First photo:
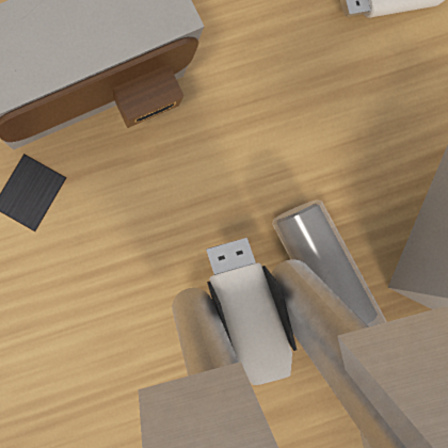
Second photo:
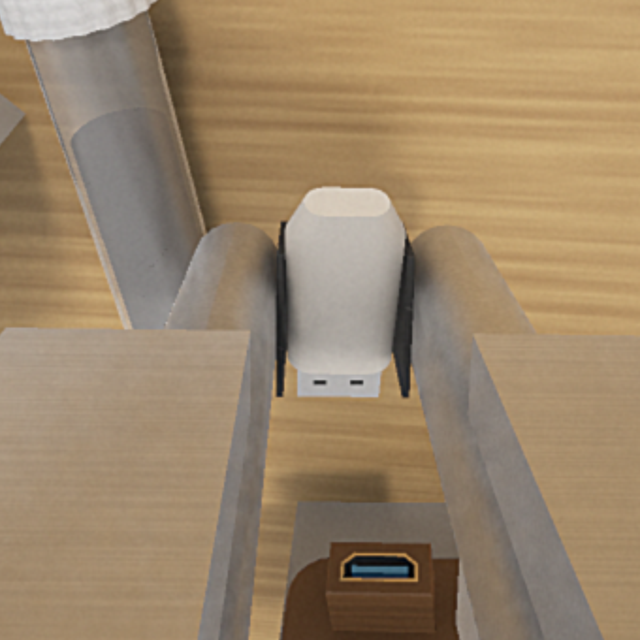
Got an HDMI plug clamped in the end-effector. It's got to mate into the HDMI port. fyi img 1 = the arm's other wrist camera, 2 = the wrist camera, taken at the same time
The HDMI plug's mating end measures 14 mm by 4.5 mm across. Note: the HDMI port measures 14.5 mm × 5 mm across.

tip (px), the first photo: (225, 243)
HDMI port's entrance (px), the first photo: (155, 113)
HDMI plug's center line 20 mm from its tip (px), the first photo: (245, 302)
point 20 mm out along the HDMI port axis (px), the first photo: (179, 164)
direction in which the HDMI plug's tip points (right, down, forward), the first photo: [-0.26, -0.92, 0.28]
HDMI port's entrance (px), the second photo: (379, 567)
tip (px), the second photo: (337, 386)
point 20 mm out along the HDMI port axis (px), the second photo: (370, 502)
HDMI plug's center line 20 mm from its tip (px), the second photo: (341, 311)
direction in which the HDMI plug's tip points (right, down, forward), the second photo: [-0.02, 0.77, 0.63]
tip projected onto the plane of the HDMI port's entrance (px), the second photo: (365, 568)
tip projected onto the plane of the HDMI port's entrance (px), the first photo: (162, 109)

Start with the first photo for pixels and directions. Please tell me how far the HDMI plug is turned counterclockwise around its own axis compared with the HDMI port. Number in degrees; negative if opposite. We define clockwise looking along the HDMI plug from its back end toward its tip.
5

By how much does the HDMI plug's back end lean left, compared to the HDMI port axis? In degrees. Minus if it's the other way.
7

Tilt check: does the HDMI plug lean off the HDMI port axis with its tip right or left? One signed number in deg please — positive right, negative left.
7

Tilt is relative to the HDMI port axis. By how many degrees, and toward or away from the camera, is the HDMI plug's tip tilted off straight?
11 degrees, away from the camera.

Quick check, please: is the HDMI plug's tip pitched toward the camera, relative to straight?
No
